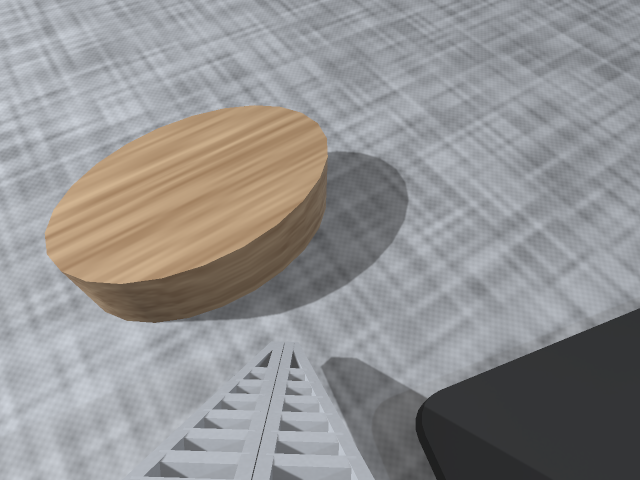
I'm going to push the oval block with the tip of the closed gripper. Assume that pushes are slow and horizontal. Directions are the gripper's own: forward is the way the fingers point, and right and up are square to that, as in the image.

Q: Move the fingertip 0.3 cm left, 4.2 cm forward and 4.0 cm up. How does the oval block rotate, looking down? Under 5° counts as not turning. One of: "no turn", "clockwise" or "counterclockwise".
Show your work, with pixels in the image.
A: The push goes from [284, 348] to [289, 191].
In the image, it goes mostly up.
The center of mass is at [207, 208].
The push's line passes right of the center of mass.
Pushing up, right of the center of mass, turns it counterclockwise.
Answer: counterclockwise

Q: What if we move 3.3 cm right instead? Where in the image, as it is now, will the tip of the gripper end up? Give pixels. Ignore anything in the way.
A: [398, 351]

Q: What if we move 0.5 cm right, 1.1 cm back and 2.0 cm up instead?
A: [300, 299]
